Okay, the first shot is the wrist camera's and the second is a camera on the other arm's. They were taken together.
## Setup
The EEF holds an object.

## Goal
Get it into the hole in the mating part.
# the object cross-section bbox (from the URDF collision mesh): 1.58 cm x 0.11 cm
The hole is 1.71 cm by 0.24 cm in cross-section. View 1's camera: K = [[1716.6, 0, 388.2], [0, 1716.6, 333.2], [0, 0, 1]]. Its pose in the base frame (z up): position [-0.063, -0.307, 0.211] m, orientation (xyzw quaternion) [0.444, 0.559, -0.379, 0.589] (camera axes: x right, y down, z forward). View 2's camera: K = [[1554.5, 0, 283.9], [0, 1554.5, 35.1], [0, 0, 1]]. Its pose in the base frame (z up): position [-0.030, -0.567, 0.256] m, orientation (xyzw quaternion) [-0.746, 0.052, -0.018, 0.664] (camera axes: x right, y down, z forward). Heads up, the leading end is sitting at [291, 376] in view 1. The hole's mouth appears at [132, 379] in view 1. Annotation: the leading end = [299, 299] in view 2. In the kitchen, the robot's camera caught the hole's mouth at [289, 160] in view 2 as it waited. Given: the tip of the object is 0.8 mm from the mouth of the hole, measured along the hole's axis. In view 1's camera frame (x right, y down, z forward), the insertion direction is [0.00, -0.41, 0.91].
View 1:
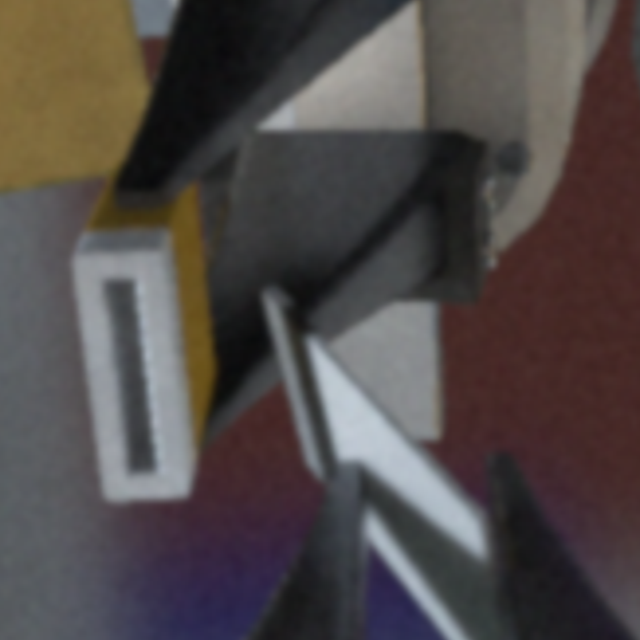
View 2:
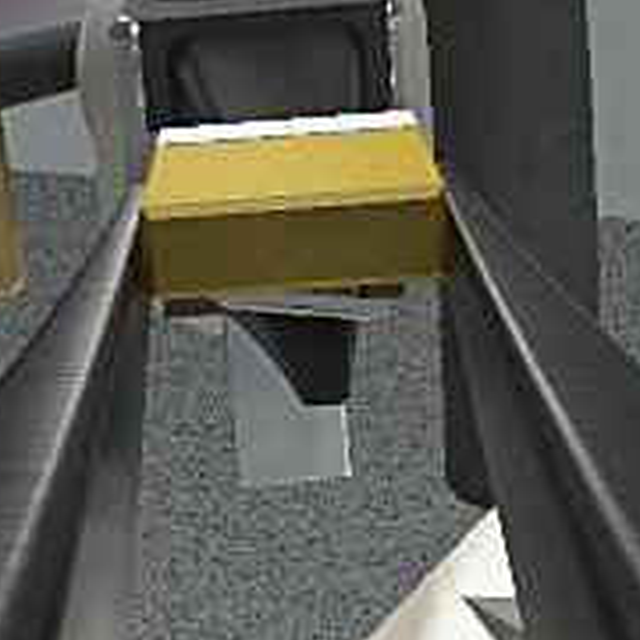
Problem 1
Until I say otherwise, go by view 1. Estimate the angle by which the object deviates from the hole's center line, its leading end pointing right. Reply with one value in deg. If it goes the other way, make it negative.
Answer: -20.5
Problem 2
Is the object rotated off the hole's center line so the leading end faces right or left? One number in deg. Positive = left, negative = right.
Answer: 20.5
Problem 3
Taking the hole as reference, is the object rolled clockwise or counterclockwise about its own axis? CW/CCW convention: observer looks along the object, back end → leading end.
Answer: Counterclockwise
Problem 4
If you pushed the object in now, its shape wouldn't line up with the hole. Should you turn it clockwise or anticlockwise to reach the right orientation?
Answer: Turn it clockwise.
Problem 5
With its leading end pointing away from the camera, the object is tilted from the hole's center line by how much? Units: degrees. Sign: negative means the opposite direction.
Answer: 6.5
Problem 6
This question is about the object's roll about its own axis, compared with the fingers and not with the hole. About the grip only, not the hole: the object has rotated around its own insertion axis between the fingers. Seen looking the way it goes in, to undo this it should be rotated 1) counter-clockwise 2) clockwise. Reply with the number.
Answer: 2
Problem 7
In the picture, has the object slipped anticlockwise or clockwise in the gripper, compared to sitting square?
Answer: anticlockwise
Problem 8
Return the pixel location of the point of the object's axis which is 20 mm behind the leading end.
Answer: [383, 485]
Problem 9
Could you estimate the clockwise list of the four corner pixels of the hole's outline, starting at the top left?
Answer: [104, 281], [135, 279], [159, 473], [129, 475]
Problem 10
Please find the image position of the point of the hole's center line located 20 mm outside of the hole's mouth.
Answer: [94, 504]
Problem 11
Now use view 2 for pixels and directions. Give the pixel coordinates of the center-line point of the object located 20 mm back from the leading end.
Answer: [299, 306]
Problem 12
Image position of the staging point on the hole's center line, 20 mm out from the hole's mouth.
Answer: [285, 109]
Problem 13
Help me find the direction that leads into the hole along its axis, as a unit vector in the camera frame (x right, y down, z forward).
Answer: [0.02, 0.17, -0.99]
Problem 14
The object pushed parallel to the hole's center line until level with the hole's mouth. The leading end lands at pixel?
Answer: [299, 302]
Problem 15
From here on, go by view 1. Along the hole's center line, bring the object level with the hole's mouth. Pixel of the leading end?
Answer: [292, 372]
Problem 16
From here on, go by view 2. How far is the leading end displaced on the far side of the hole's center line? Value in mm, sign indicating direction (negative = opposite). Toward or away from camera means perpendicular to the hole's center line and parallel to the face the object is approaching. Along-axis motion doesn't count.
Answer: 13
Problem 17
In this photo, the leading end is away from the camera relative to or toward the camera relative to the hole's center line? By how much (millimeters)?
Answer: 13 mm away
